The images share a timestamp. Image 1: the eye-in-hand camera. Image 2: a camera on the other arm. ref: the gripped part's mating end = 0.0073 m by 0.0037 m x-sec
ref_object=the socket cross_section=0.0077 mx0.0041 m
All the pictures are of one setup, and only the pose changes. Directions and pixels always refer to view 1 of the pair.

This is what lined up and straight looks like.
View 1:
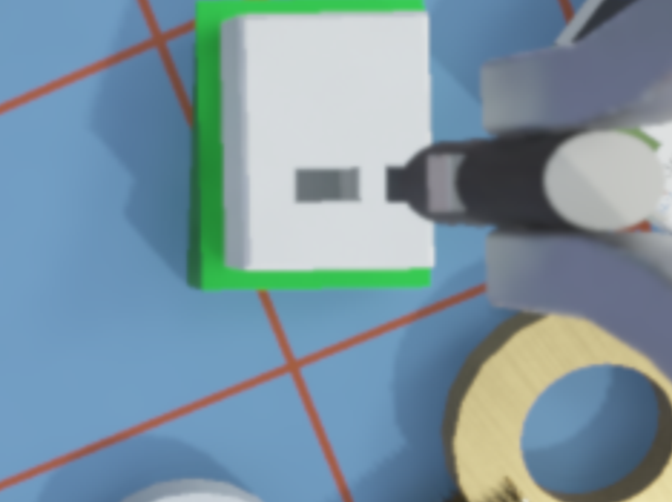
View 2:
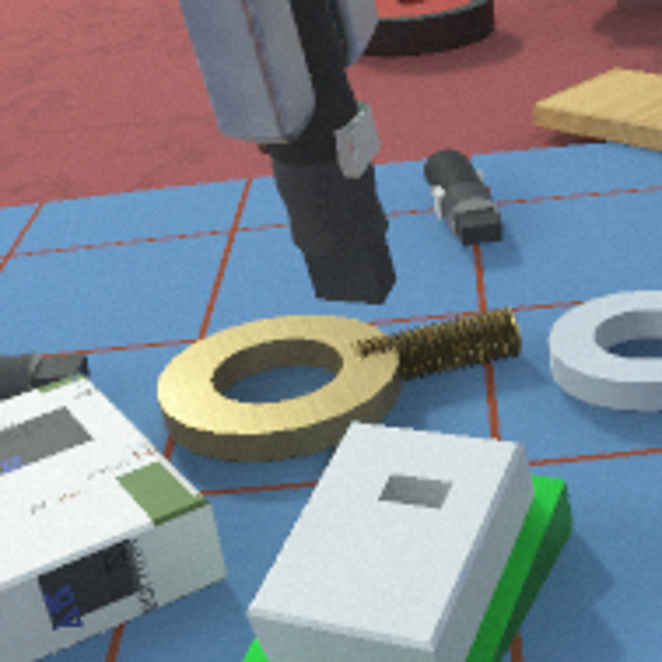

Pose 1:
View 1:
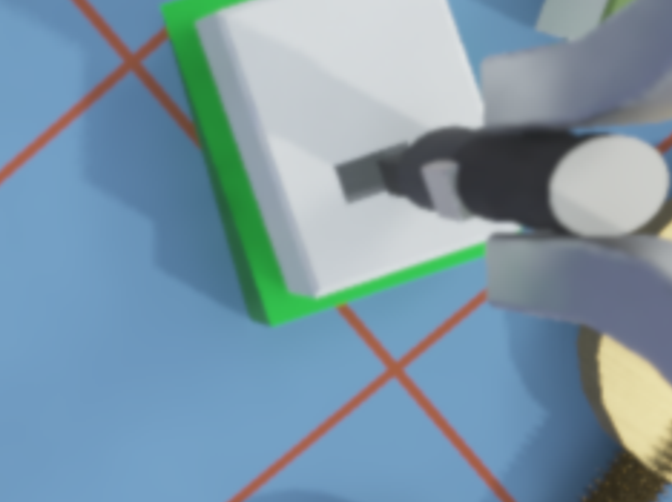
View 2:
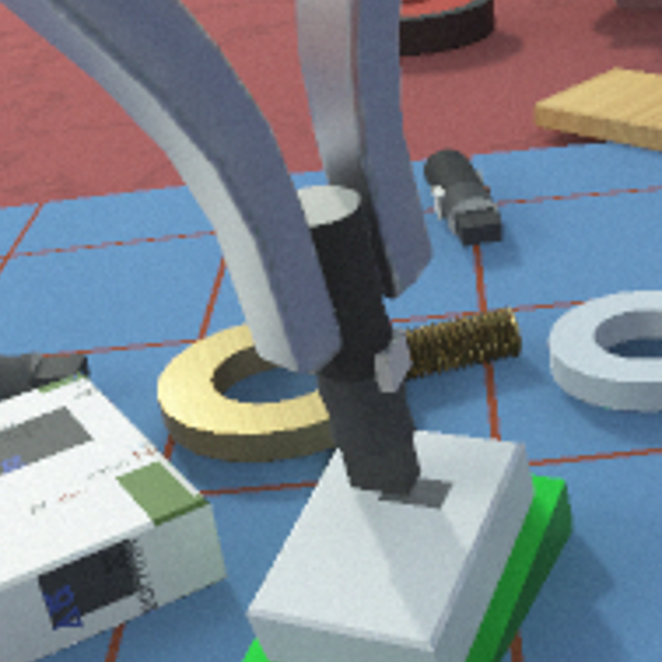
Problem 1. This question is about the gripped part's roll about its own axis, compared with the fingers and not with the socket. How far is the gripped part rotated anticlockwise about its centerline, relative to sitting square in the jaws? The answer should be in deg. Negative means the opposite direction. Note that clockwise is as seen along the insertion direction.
19
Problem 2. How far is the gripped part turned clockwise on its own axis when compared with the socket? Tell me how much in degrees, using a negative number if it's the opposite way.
-1
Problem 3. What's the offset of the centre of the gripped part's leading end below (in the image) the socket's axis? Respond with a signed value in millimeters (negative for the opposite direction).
-1
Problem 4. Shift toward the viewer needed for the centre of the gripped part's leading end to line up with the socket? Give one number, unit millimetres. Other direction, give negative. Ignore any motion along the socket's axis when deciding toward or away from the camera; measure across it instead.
4

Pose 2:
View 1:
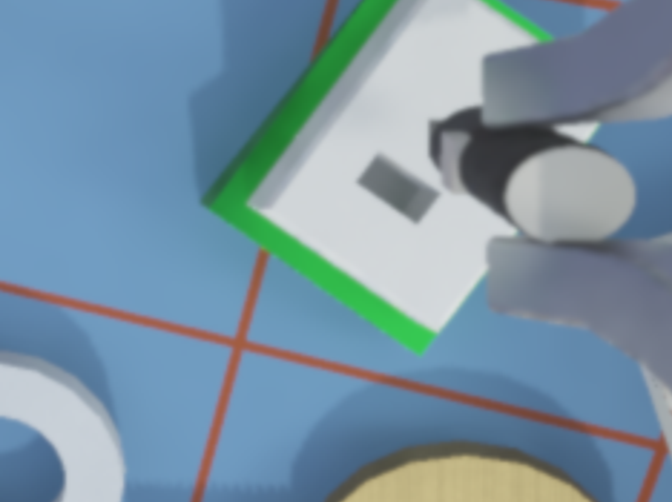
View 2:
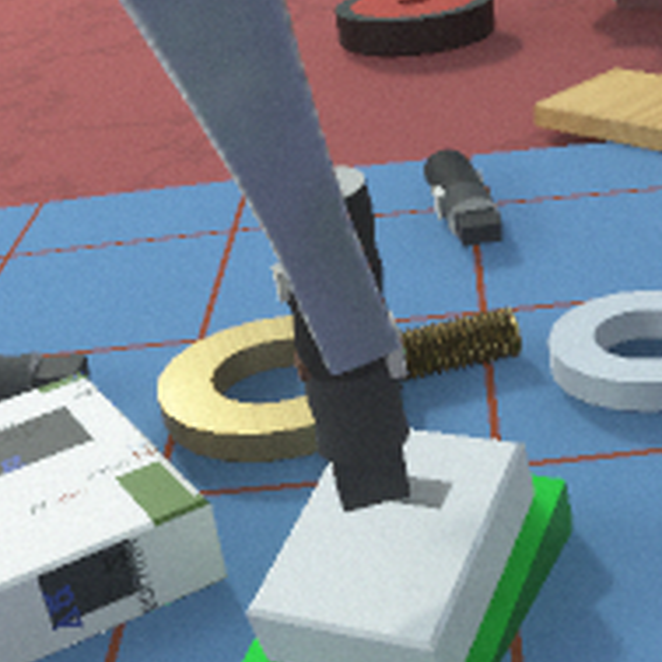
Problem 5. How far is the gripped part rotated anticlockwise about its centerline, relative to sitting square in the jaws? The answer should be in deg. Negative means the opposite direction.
-1
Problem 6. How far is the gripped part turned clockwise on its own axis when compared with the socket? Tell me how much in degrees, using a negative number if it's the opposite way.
-36
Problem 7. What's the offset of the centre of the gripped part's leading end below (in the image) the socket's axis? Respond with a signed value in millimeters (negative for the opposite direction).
-6
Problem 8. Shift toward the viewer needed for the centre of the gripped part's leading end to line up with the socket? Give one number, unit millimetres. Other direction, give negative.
3

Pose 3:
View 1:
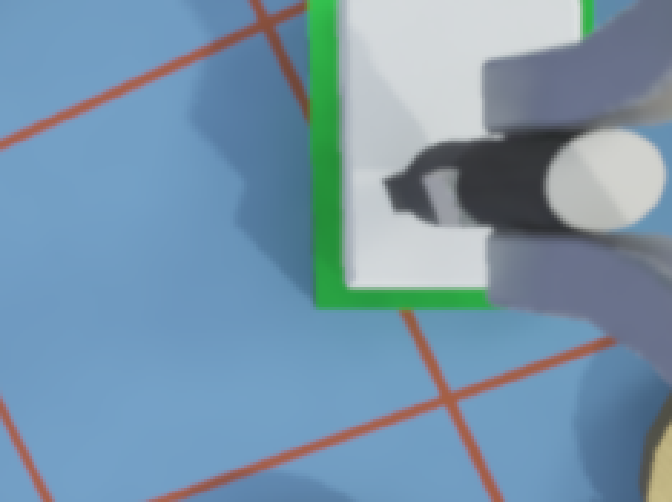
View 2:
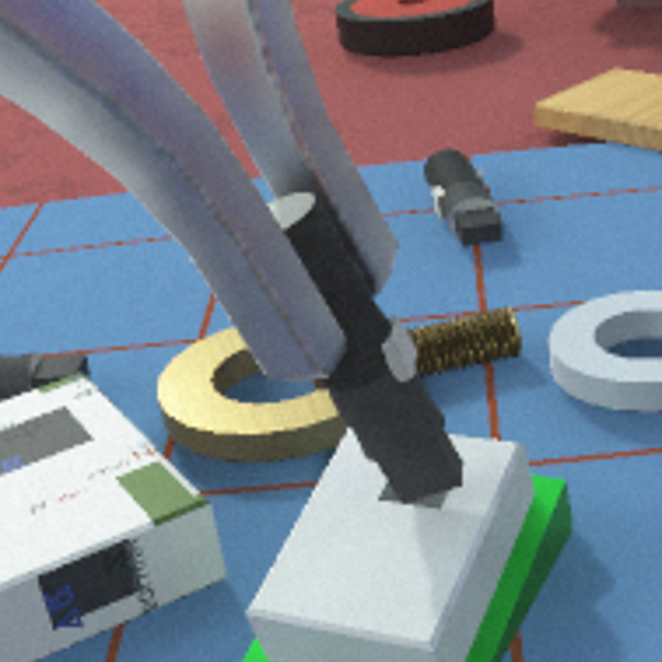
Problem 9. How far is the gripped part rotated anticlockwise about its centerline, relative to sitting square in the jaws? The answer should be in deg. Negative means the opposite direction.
19
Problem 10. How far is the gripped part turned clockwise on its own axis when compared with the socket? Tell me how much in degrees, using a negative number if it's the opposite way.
-19
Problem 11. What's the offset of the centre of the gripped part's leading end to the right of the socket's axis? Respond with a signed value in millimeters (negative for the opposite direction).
-3
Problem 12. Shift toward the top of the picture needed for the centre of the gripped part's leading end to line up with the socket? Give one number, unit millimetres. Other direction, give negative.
0

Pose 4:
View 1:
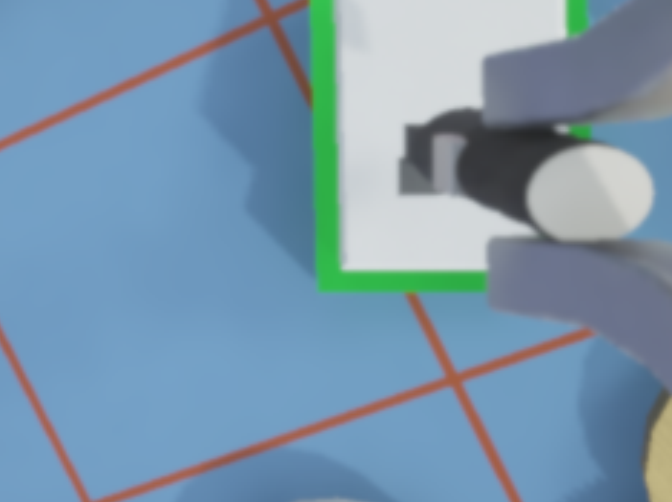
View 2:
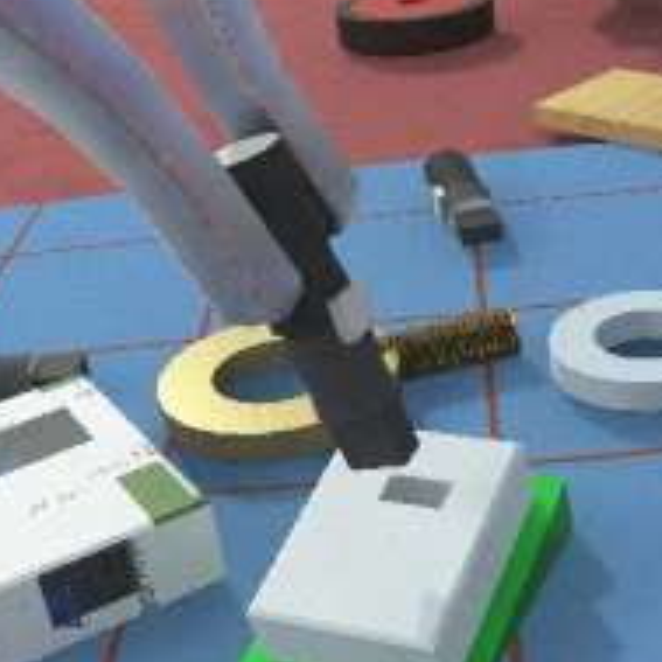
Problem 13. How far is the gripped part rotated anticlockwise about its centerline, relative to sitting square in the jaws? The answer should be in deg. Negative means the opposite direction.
1
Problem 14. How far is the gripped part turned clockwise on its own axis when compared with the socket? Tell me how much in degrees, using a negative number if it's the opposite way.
0
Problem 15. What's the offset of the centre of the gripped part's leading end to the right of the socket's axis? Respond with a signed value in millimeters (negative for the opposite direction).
0
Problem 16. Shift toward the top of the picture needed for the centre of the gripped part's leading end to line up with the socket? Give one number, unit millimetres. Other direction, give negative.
-3
